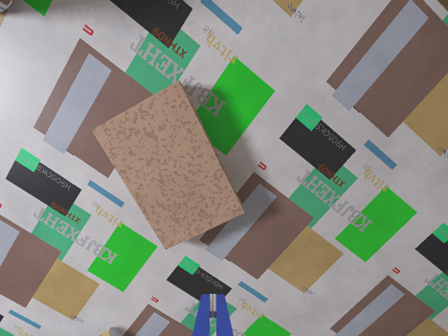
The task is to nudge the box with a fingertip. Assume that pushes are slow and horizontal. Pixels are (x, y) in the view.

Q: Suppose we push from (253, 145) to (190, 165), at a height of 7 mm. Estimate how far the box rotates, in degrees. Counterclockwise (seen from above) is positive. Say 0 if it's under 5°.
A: 0
